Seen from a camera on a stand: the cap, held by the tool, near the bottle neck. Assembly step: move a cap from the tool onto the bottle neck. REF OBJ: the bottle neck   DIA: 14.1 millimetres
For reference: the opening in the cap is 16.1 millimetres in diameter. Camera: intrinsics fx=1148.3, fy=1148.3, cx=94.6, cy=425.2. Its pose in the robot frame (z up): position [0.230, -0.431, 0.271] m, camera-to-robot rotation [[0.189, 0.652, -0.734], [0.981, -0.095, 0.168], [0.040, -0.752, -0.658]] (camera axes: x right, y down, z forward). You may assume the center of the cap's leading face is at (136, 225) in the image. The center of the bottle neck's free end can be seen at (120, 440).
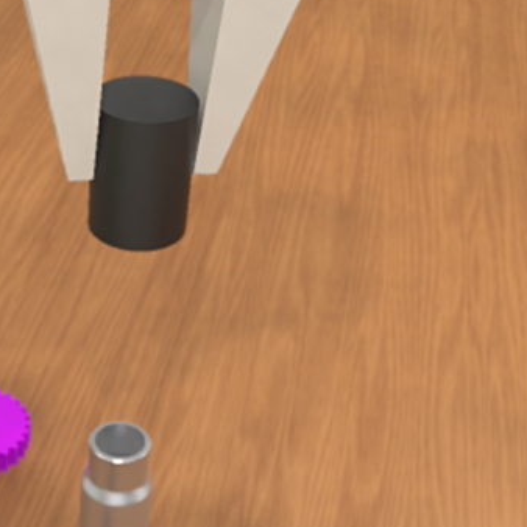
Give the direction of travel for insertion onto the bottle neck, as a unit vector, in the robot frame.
[0.00, 0.00, -1.00]
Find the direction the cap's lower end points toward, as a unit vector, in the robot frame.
[0.00, 0.00, -1.00]
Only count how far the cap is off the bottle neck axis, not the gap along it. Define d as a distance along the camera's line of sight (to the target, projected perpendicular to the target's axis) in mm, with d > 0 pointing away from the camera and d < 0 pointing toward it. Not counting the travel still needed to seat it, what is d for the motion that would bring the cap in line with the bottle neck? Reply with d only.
0.9
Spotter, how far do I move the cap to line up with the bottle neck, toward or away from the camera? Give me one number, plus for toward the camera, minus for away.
-0.9 mm
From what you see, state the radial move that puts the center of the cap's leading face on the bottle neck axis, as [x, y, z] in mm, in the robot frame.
[-0.9, 0.0, 0.0]
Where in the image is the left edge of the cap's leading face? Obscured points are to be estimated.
(87, 222)
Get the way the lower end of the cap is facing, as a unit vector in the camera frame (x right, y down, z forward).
[-0.04, 0.75, 0.66]
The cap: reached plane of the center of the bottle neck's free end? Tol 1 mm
No
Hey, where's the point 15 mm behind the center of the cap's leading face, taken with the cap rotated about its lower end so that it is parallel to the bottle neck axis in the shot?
(141, 156)
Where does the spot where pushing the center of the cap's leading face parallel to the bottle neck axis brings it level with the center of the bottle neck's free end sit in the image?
(120, 443)
